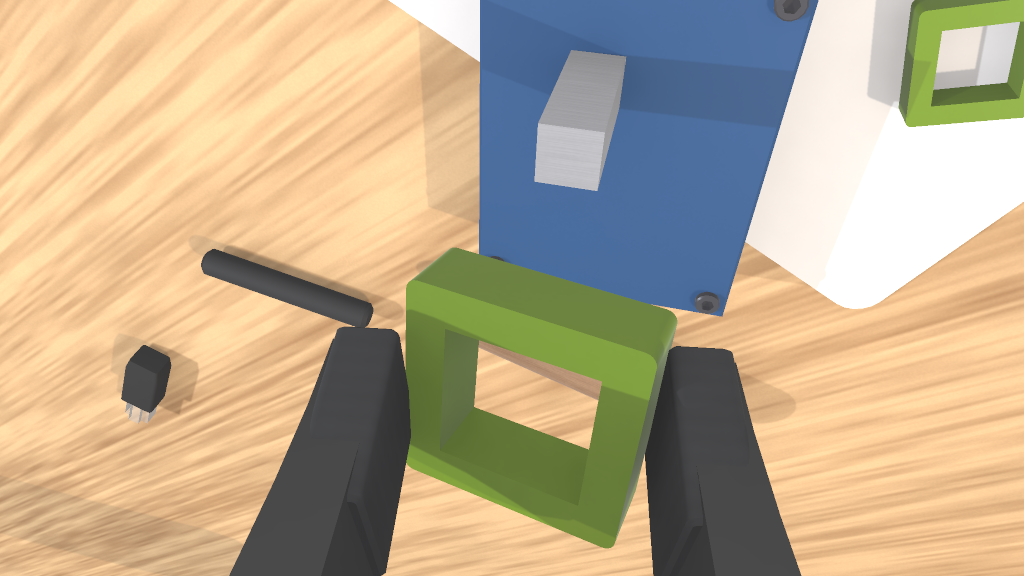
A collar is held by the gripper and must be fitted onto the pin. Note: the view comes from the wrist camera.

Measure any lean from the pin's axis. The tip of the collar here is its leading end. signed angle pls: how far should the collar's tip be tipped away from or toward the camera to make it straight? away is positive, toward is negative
-7°
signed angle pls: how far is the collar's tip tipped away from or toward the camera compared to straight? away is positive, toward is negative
+7°
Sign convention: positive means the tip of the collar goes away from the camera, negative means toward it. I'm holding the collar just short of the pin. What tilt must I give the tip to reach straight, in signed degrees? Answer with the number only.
-7
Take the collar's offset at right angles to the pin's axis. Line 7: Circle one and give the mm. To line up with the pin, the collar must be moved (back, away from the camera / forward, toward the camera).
Back, away from the camera, 6.2 mm
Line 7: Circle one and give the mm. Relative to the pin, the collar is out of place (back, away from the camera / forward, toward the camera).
Forward, toward the camera, 6.2 mm
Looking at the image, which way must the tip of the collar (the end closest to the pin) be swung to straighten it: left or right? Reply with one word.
left
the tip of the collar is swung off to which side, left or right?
right
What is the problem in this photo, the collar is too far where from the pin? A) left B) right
B
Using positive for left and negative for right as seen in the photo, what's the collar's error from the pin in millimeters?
-6.3 mm
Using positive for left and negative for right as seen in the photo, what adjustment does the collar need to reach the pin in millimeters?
+6.3 mm
